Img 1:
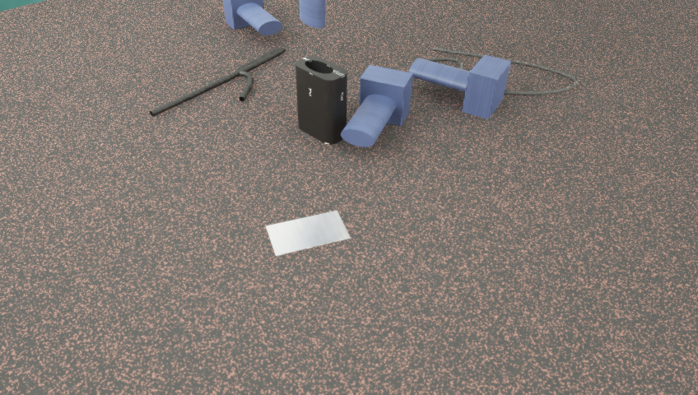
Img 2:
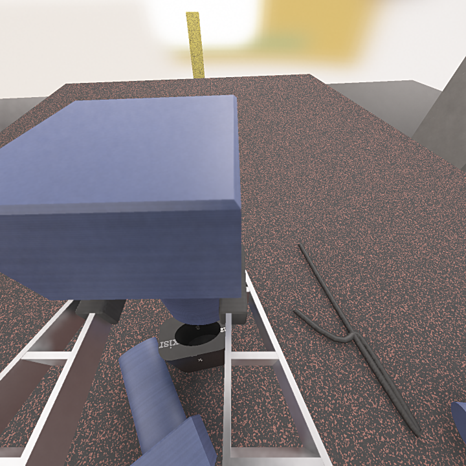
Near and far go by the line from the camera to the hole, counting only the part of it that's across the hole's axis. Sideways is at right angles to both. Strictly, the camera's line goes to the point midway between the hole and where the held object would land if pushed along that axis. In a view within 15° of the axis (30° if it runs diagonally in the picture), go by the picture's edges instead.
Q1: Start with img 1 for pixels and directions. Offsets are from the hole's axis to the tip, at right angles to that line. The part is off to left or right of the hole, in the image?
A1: Left
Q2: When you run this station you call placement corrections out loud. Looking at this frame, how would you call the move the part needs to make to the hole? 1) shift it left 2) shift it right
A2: 2
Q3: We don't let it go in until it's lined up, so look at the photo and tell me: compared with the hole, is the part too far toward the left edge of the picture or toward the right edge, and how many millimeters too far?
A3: Toward the left edge, 5 mm
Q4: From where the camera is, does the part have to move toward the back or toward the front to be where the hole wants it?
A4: front
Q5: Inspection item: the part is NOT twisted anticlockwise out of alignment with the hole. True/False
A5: True
